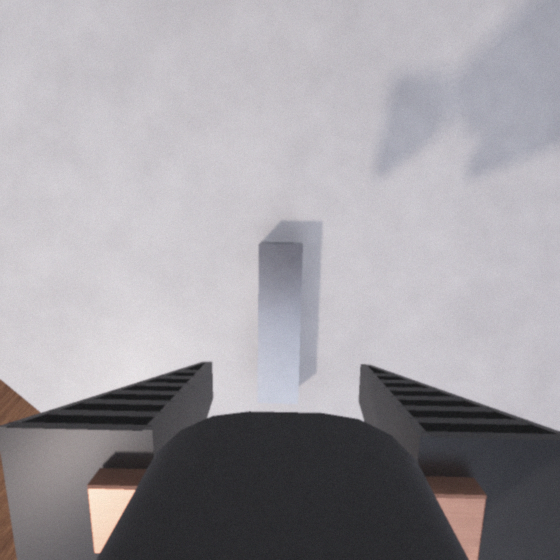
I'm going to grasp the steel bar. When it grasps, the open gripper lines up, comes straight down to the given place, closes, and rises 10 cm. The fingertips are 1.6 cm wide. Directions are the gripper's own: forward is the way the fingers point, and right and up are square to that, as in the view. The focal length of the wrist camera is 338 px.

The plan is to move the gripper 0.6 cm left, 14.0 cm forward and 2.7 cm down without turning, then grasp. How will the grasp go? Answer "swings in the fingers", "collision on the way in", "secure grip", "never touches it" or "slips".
secure grip
